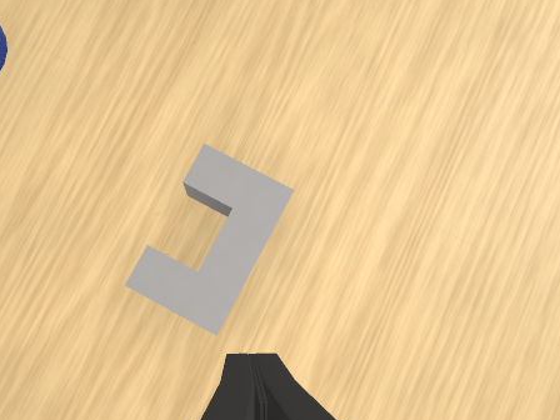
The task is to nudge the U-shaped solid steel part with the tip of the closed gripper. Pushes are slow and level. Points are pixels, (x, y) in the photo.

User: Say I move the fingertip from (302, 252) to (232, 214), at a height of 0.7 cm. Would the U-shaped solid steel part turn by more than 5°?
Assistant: Yes
